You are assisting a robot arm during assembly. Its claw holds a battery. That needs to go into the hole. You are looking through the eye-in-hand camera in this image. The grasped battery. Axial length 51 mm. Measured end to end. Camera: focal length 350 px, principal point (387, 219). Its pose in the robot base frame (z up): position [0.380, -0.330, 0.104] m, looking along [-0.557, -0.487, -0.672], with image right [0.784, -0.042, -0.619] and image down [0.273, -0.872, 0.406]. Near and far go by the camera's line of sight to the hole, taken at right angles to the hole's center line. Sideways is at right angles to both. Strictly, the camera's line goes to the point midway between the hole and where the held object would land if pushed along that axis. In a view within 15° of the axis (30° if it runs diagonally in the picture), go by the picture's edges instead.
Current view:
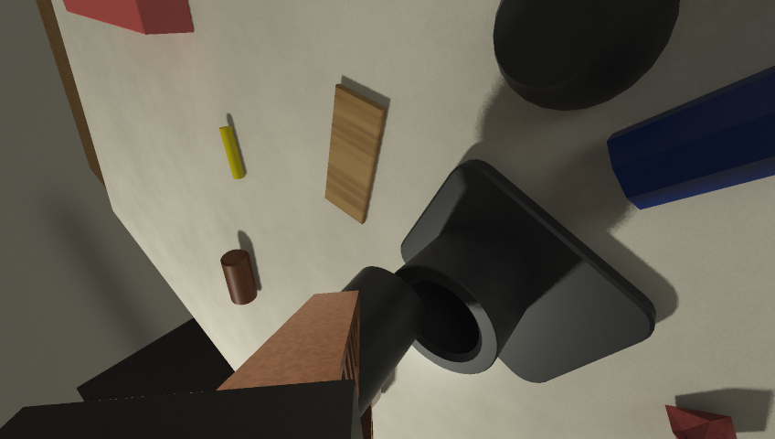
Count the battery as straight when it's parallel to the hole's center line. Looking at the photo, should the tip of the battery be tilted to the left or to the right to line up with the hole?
To the right.
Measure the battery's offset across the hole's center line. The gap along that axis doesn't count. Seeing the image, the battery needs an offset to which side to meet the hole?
The right
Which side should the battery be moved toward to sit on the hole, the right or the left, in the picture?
right
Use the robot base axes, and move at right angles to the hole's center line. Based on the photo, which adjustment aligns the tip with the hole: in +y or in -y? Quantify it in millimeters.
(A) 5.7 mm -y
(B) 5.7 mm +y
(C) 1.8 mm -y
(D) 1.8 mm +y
A
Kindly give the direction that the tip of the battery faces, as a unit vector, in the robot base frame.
[-0.03, 0.17, -0.99]
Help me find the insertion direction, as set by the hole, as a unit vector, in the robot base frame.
[0.00, 0.00, -1.00]
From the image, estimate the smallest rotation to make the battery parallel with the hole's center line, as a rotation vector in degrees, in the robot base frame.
[-10, -2, 0]
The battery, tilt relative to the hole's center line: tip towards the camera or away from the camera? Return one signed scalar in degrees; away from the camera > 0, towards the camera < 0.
-7
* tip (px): (392, 298)
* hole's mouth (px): (436, 321)
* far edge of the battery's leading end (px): (380, 311)
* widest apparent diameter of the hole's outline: 90 px
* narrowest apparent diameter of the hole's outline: 53 px
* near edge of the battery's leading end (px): (406, 281)
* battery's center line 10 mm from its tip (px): (372, 321)
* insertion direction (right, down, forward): [0.62, -0.41, 0.67]
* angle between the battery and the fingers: 42°
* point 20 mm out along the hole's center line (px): (397, 366)
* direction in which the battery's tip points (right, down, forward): [0.58, -0.55, 0.60]
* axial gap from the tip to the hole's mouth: 4.5 mm
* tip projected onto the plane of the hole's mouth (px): (400, 290)
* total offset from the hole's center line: 14.7 mm
